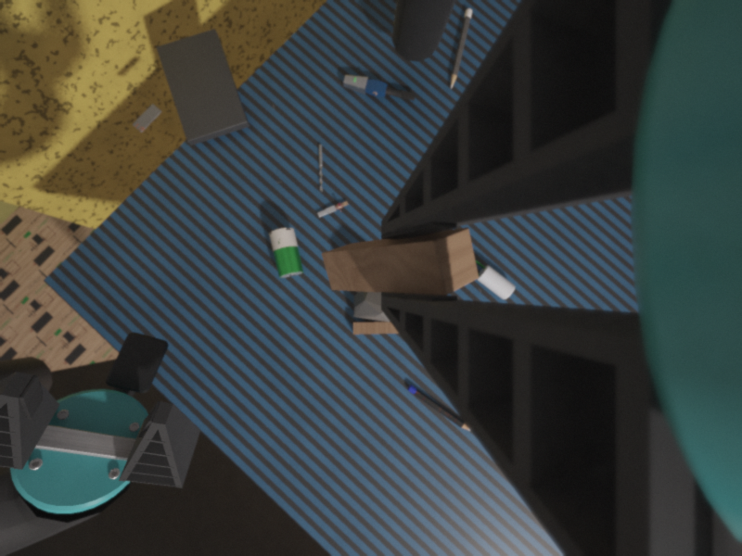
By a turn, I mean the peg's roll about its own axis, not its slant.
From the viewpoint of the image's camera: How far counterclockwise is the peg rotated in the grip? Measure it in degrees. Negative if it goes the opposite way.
18
